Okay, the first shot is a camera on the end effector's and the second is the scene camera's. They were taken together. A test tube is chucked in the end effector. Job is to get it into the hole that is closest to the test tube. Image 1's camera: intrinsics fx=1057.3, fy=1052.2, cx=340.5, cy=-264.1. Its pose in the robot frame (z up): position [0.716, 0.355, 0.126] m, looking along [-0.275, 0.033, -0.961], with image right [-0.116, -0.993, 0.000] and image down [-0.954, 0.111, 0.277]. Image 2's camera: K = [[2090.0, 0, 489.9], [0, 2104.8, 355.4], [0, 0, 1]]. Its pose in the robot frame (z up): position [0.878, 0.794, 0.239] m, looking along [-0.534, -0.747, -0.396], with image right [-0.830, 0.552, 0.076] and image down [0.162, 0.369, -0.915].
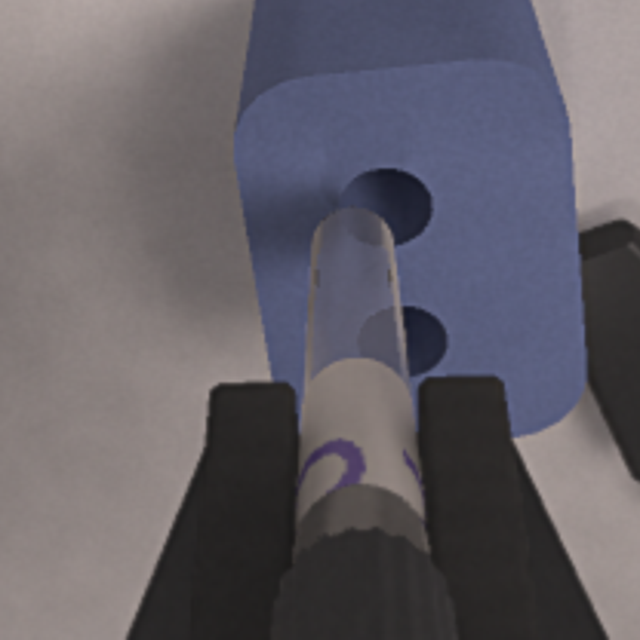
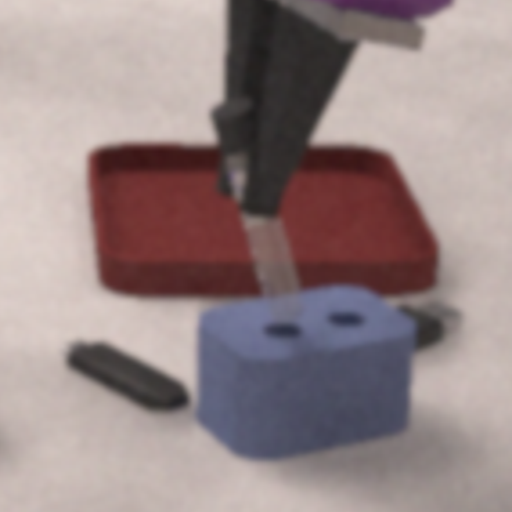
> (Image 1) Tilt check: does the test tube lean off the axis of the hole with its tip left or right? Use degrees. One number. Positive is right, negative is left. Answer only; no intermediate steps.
-1

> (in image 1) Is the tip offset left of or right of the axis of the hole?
Left

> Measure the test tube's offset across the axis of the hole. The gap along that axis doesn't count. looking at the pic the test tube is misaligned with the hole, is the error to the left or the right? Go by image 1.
to the left

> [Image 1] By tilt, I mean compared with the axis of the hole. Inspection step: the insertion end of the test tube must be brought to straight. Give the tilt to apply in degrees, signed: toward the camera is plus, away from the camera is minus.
17°

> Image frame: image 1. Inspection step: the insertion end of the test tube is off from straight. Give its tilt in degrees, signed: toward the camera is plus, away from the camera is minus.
-17°

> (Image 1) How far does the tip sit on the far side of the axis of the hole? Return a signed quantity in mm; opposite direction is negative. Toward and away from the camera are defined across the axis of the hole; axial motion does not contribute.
-0.4

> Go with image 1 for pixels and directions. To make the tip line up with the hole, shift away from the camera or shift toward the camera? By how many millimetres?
Away, 0.4 mm

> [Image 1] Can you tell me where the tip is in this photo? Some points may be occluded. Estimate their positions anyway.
(352, 244)

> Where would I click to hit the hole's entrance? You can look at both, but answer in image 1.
(385, 208)

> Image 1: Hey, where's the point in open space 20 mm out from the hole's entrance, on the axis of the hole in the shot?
(394, 360)

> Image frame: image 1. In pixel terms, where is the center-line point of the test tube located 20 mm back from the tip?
(355, 351)

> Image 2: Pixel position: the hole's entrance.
(283, 330)

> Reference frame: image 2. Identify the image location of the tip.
(288, 315)

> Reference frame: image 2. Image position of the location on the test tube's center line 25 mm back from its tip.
(264, 229)

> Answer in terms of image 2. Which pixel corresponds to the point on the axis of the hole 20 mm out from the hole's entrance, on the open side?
(286, 257)

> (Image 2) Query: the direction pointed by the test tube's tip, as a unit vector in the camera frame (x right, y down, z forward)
[0.19, 0.84, 0.51]

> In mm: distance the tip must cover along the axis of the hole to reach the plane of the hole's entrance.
5.7 mm

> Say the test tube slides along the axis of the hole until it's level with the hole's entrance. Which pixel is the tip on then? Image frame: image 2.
(287, 336)

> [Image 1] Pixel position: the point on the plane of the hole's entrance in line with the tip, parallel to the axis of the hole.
(352, 206)
